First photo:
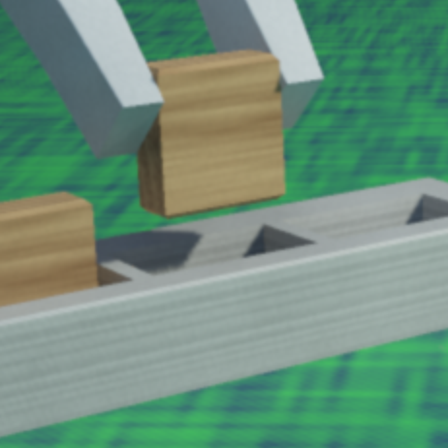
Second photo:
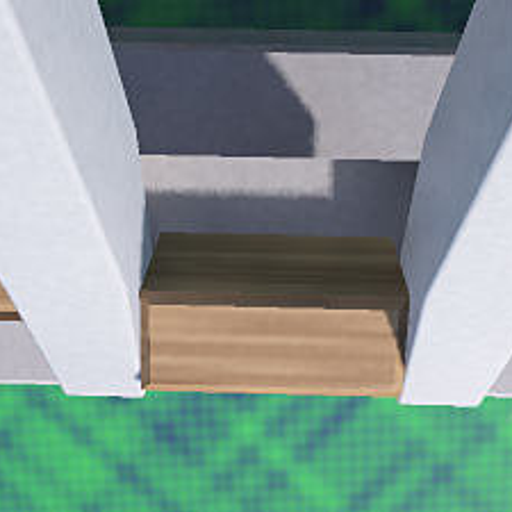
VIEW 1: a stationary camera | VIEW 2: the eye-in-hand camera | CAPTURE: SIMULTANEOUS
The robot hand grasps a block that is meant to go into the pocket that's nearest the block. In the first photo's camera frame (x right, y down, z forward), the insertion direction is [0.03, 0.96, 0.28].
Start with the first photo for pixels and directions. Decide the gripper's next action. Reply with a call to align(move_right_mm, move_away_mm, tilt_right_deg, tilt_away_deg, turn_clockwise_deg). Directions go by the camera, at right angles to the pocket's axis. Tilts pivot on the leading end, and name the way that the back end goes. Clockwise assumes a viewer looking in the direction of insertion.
align(-0.6, 1.1, 0, 0, 0)
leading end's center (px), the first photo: (213,205)
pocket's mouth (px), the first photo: (211,248)
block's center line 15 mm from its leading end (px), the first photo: (208,103)
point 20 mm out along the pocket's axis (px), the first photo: (204,113)
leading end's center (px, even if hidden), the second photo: (274,277)
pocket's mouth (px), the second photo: (276,245)
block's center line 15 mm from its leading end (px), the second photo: (273,324)
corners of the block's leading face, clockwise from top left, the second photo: (170,239), (381,244), (376,313), (171,308)
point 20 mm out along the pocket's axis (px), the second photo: (274,303)
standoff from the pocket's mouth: 6.7 mm
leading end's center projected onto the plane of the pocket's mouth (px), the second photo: (275,258)
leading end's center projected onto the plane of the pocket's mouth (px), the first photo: (215,250)
